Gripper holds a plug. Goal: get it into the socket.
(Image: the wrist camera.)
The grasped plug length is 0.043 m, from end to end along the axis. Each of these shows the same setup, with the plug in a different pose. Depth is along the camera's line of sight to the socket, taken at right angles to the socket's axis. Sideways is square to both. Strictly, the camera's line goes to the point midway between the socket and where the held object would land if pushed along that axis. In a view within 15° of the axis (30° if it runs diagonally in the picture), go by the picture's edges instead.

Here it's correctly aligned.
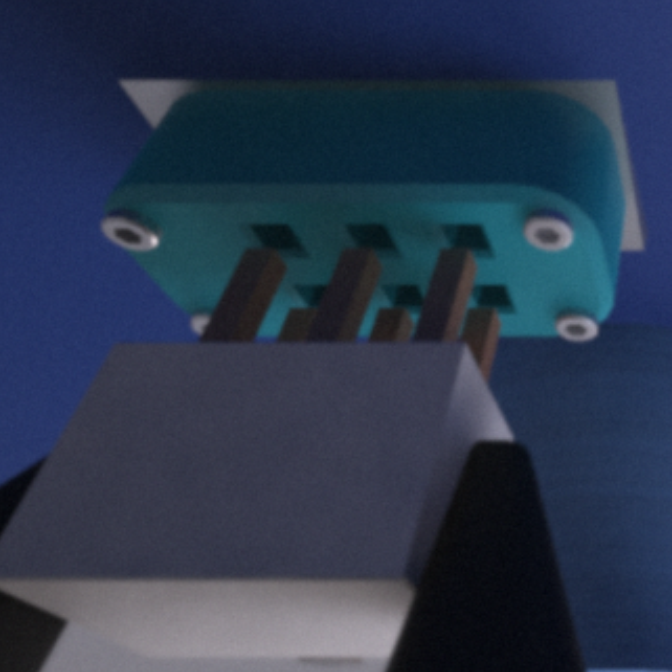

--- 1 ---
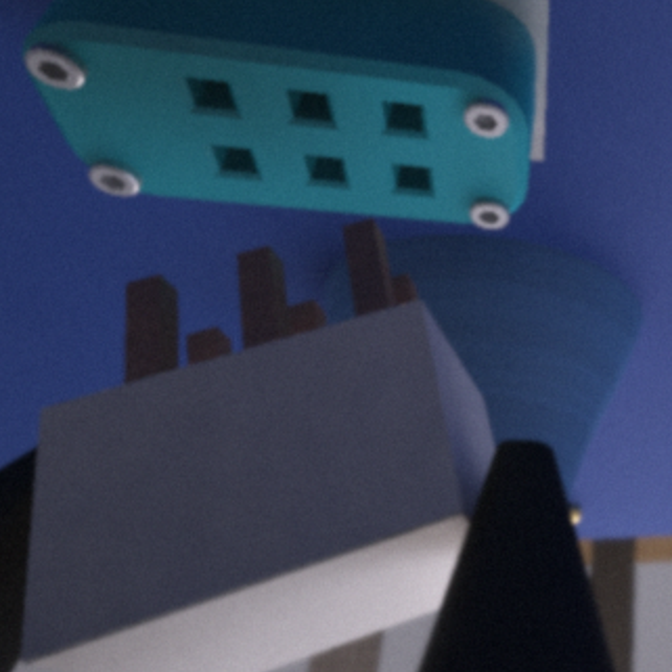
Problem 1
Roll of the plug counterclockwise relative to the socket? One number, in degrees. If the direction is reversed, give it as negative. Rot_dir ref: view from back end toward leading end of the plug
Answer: 13
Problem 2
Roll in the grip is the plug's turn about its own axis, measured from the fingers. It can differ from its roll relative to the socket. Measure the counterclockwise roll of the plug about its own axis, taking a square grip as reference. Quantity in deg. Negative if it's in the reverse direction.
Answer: -1
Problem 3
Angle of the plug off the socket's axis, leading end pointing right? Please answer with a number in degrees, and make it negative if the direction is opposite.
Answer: -16
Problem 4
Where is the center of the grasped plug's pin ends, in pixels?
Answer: (284, 285)

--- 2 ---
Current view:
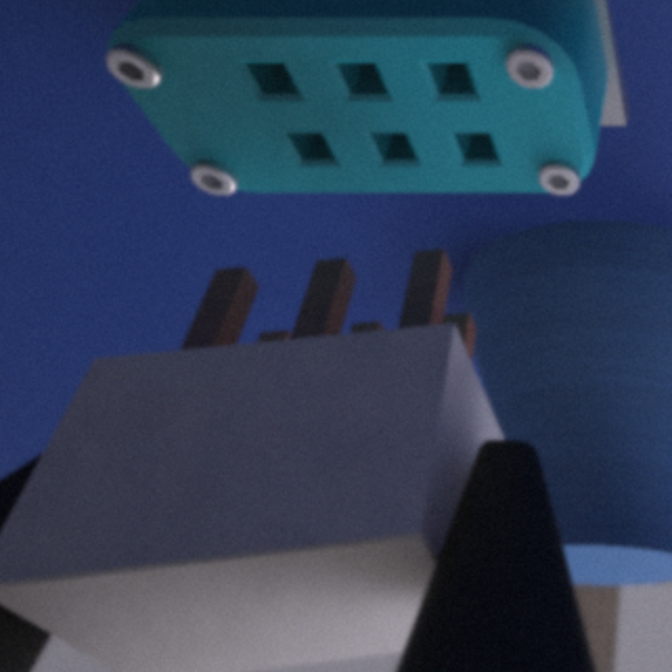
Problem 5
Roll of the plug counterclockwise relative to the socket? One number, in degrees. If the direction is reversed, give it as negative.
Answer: 0
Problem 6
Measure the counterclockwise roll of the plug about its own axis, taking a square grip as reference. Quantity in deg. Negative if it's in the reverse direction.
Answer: 0
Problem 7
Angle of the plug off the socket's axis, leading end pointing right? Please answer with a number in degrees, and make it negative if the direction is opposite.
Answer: -3
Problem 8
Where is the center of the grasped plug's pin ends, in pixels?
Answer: (354, 301)

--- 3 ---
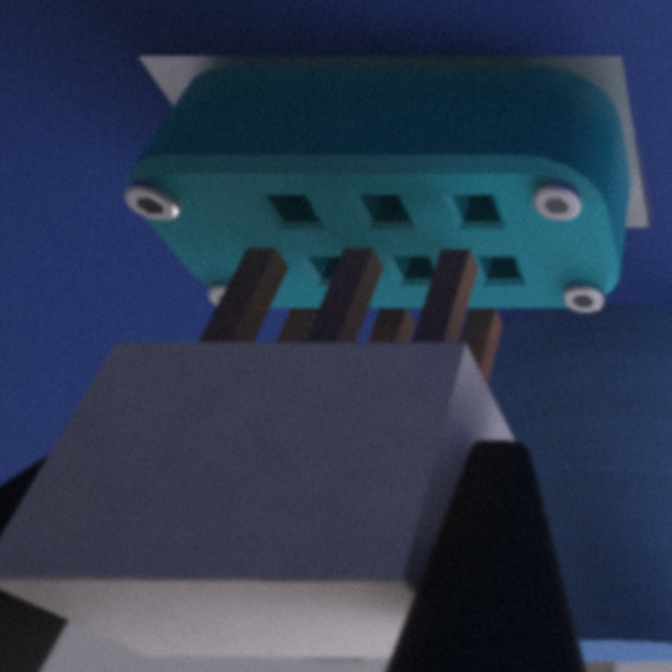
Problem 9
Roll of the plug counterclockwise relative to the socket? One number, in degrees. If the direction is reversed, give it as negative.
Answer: 0
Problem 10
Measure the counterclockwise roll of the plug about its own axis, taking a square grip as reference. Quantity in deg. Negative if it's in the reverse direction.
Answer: 0
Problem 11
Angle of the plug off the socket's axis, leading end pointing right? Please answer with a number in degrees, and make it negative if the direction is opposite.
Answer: 0
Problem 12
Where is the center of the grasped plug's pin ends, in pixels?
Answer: (381, 288)

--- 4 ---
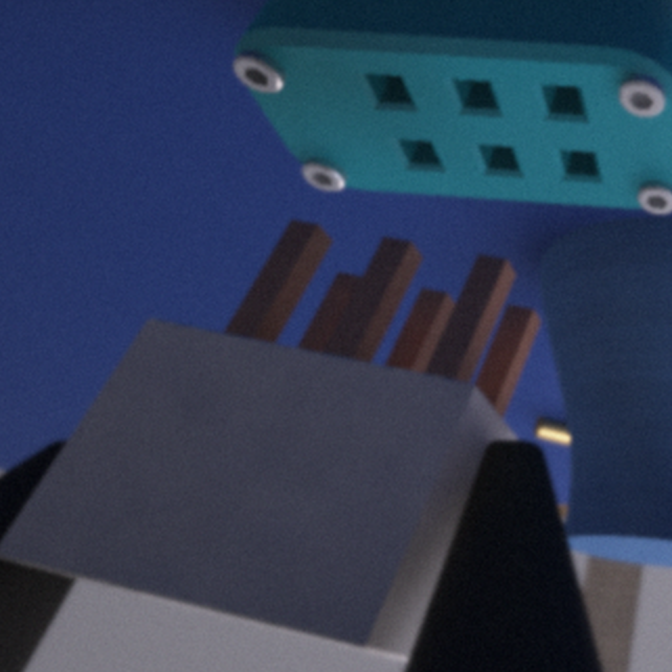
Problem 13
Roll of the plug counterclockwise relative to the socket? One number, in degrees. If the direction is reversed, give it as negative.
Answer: 0
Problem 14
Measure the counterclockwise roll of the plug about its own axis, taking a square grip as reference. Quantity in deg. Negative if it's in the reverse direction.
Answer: 1
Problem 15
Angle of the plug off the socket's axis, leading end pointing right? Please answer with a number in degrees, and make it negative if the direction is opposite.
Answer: 4
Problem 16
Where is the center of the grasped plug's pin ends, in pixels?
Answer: (422, 273)

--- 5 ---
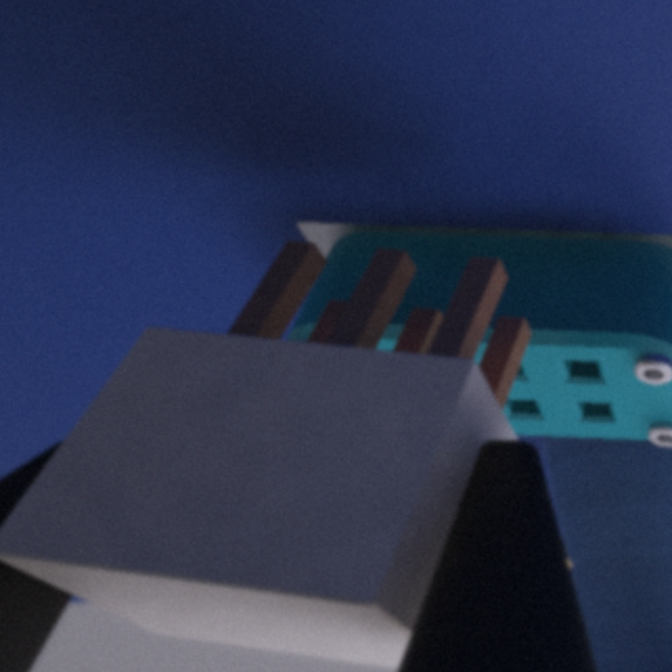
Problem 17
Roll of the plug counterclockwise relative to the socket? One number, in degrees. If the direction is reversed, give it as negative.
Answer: 2
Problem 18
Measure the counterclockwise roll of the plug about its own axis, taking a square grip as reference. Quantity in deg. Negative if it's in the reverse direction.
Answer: 2
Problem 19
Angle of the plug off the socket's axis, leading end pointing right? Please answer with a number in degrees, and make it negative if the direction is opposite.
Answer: 5
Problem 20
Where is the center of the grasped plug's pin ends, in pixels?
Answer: (414, 289)

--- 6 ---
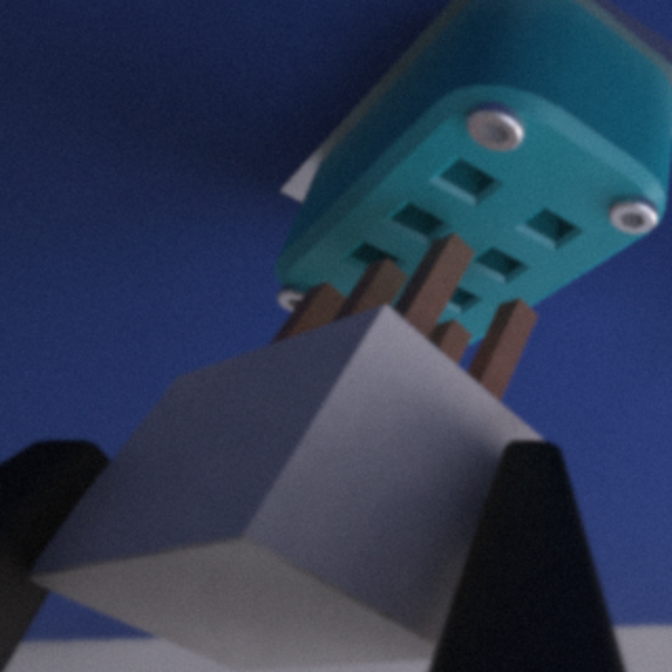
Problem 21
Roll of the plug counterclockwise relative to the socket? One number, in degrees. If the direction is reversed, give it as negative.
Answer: -13
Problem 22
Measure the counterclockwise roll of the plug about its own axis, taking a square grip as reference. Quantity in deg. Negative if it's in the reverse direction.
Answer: 29
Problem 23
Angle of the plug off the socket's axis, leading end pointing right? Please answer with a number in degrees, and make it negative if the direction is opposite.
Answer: 10
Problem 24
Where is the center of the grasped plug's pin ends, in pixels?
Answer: (422, 301)

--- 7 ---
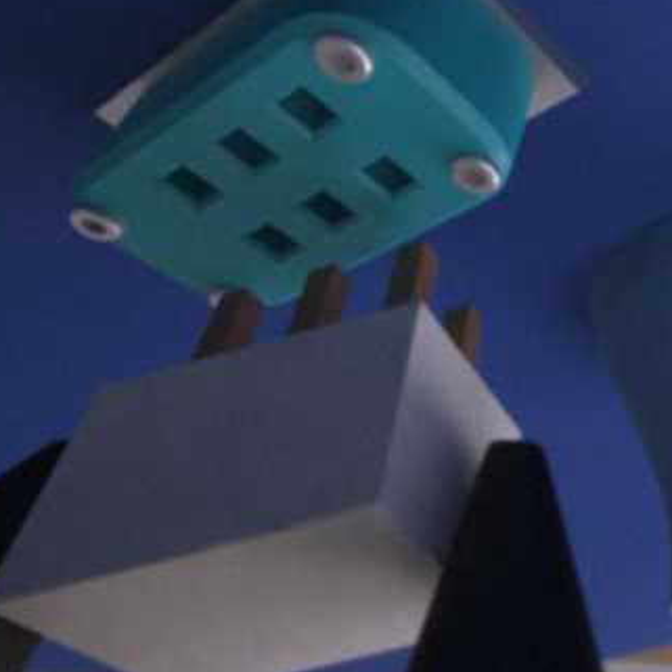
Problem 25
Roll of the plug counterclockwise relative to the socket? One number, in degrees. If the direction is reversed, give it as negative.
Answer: -19
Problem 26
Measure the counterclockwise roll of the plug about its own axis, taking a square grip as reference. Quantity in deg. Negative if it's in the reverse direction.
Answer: 13
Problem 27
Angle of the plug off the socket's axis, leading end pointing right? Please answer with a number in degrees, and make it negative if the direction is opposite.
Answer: -3
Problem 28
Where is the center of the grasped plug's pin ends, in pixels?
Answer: (357, 308)
